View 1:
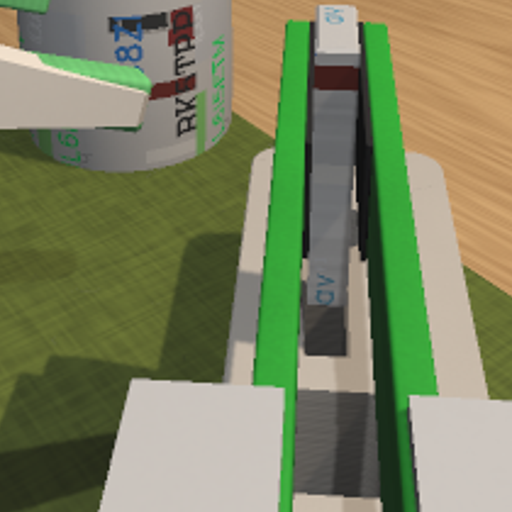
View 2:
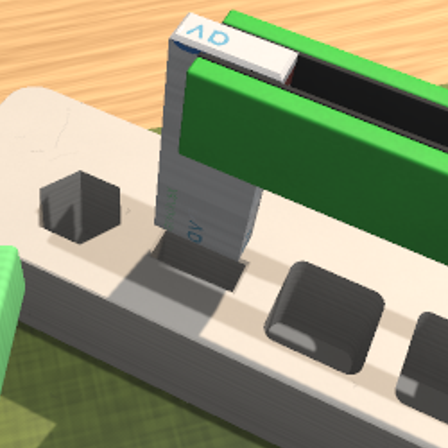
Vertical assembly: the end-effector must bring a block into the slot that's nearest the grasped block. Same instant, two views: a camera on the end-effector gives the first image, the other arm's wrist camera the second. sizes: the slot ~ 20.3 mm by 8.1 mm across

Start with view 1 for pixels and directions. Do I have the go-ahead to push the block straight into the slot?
Yes. It's lined up and straight, so slide it straight in.
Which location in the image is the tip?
(326,274)
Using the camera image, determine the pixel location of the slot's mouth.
(325,317)
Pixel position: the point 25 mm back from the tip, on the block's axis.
(331,164)
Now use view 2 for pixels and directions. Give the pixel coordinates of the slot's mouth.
(198,258)
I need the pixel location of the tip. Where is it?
(202,232)
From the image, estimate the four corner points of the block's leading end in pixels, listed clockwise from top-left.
(170,205), (246,238), (235,259), (158,225)
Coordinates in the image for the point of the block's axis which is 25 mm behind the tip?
(215,156)
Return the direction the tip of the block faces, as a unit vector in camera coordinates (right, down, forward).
[-0.09, 0.61, 0.79]
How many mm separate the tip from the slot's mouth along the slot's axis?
10.4 mm
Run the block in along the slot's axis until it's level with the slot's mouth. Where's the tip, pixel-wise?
(198,258)
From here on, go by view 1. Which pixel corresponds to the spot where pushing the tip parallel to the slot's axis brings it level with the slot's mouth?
(325,316)
